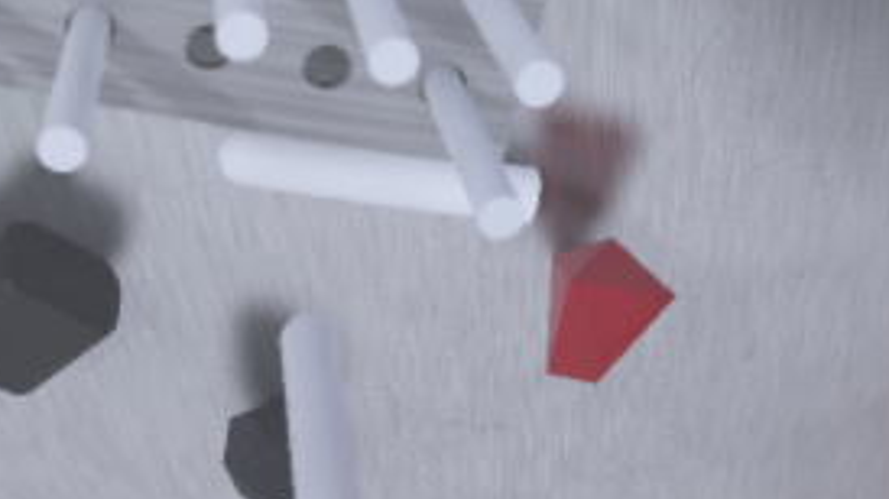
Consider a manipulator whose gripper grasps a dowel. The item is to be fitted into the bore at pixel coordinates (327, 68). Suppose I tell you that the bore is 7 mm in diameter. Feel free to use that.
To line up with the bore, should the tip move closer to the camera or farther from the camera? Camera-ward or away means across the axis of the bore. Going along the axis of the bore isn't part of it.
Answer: Closer

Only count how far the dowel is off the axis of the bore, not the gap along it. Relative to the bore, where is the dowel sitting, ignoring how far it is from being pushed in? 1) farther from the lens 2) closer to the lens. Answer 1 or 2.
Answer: 1

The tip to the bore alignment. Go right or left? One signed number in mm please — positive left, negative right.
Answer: -8.2

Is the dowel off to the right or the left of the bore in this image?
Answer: The left
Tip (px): (305, 322)
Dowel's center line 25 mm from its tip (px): (324, 463)
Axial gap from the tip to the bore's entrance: 59.0 mm
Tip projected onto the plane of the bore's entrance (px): (277, 109)
